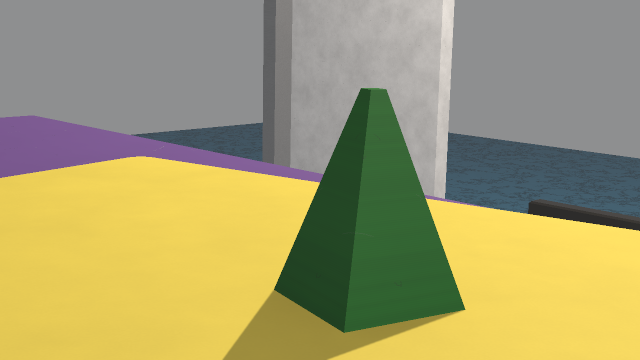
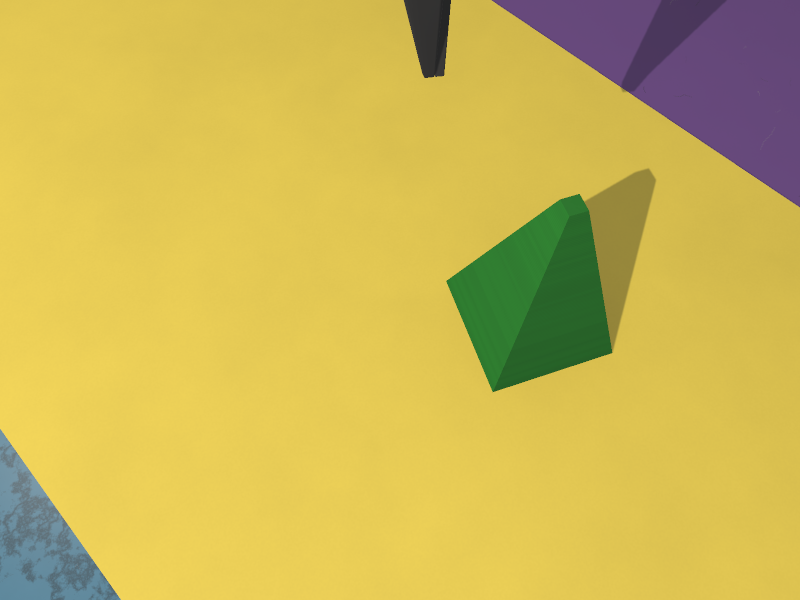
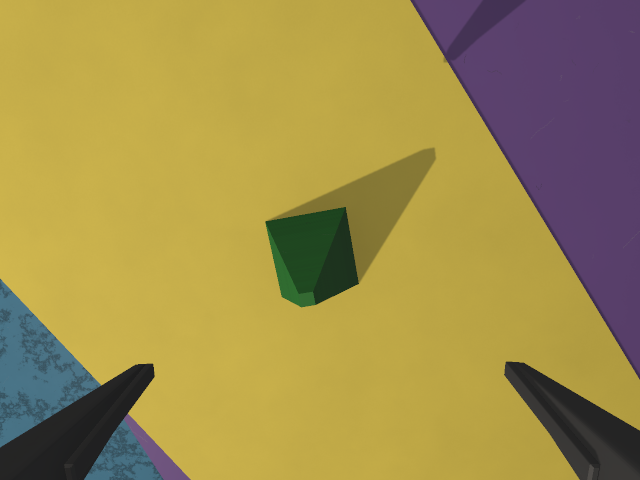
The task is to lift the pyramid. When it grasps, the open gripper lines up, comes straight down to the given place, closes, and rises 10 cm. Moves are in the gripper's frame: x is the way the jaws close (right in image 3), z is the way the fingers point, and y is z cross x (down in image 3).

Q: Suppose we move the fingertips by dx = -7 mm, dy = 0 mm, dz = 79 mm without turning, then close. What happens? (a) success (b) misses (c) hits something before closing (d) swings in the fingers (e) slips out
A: a
